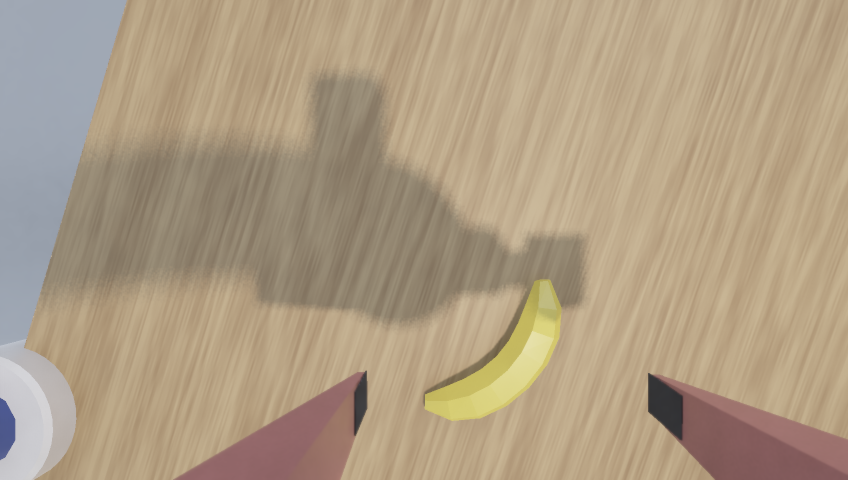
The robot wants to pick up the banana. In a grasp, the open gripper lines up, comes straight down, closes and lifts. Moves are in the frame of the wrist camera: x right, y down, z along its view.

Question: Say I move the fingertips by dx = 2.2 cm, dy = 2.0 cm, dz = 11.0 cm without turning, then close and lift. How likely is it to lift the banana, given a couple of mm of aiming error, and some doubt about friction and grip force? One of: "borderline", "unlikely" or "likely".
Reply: likely

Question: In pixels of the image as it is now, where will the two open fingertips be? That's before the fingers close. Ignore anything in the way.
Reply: (426, 360) and (589, 361)

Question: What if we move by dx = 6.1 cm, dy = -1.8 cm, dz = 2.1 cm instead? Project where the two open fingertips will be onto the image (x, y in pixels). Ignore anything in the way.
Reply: (523, 326) and (773, 328)

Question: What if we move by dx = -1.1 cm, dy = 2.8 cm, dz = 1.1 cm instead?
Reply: (342, 451) and (602, 455)

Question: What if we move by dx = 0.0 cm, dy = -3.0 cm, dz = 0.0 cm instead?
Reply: (367, 306) and (647, 306)

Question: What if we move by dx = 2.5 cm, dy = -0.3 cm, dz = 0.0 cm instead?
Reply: (437, 381) and (719, 384)

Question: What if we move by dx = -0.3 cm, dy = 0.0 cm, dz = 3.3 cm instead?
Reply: (369, 363) and (600, 365)

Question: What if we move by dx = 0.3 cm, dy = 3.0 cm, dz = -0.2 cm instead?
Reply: (374, 474) and (657, 479)

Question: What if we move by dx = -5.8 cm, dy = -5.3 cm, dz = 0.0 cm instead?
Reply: (206, 240) and (482, 240)

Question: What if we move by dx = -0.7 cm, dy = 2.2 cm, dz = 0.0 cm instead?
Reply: (347, 450) and (627, 455)
